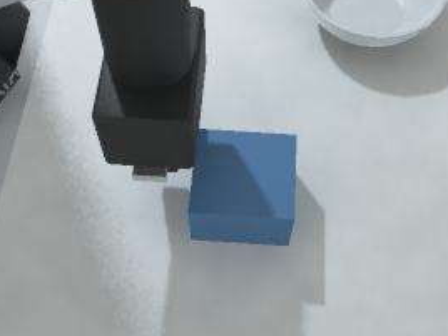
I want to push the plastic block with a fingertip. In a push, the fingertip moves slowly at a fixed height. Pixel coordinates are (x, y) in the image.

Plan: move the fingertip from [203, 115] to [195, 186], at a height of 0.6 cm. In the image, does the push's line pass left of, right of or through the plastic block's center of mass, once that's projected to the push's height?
Left of it

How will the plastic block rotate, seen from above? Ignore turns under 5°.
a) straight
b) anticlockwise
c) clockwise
b
